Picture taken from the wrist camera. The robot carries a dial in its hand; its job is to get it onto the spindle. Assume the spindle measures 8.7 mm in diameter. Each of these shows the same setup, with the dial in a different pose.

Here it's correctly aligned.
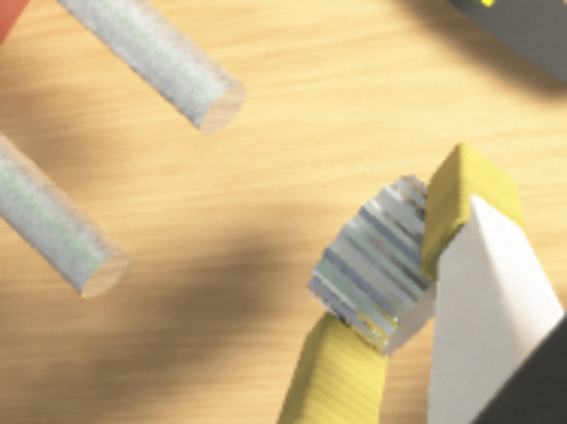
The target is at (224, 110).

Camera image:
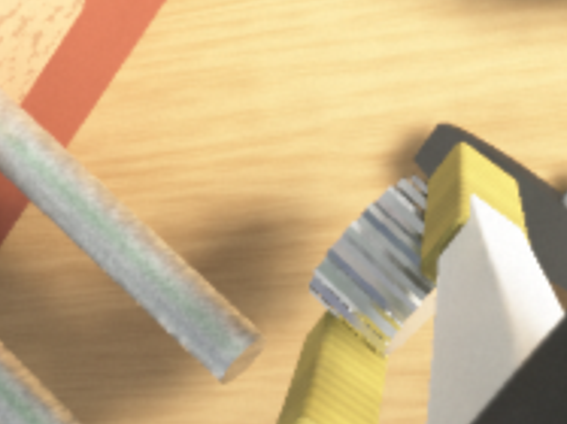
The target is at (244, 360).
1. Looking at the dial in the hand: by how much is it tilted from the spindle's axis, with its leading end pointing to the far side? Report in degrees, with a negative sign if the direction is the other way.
-3
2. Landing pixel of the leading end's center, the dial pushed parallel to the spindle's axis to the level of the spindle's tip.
(350, 222)
